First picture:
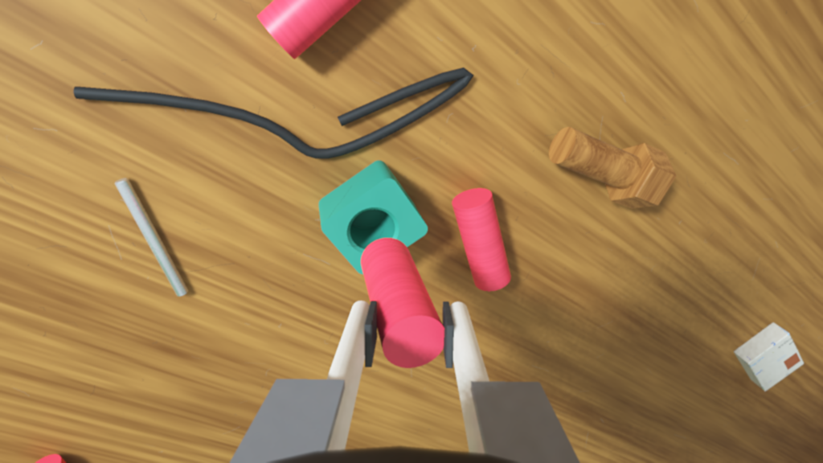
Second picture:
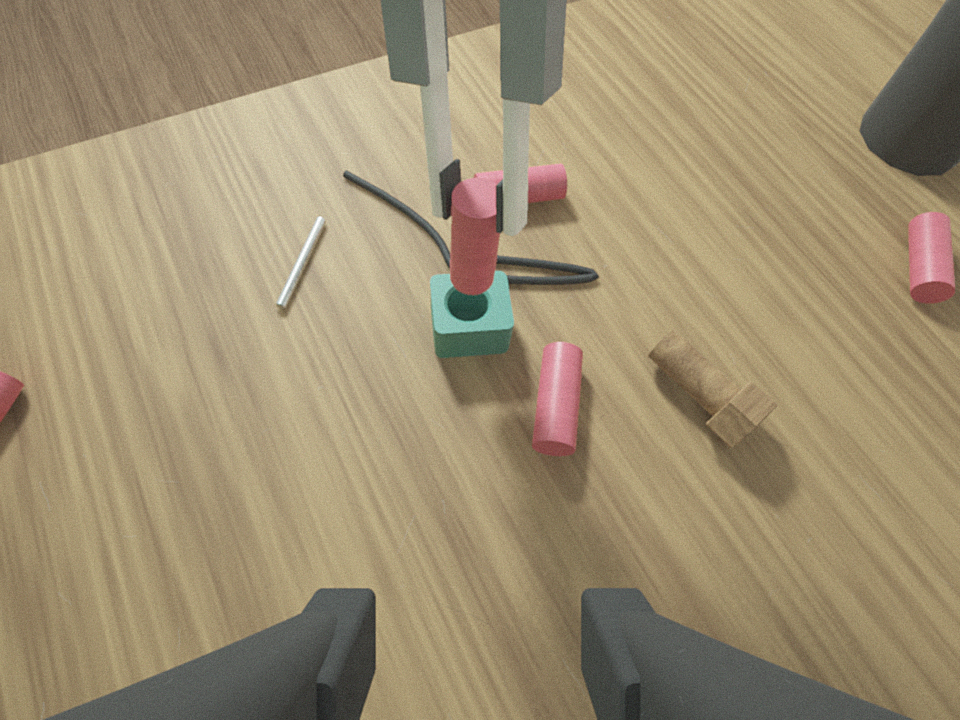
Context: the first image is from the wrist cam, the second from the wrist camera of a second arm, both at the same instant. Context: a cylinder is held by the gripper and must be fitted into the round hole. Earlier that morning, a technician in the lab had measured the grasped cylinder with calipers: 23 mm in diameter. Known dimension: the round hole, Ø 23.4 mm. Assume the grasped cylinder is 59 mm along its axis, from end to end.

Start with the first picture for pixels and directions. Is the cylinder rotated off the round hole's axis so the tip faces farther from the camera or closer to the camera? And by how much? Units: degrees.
0°

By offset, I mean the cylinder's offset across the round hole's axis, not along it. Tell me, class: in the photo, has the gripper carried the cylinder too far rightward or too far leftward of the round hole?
It has carried it too far rightward.

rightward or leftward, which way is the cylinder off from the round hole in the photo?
rightward

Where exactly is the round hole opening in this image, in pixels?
(373, 231)

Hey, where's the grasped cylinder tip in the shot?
(385, 260)

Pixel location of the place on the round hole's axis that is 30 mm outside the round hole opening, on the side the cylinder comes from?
(383, 260)

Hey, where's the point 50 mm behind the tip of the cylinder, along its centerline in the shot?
(409, 327)

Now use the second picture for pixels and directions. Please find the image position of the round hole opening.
(467, 302)

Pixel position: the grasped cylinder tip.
(471, 276)

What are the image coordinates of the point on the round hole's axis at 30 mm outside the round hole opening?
(470, 270)

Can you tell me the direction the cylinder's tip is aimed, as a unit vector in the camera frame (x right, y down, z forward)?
[-0.06, 0.46, 0.89]

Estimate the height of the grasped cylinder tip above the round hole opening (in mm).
27.8 mm

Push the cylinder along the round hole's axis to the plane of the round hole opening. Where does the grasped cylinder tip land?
(469, 304)

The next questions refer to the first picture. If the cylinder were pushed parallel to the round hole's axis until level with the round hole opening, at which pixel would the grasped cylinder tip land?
(376, 233)
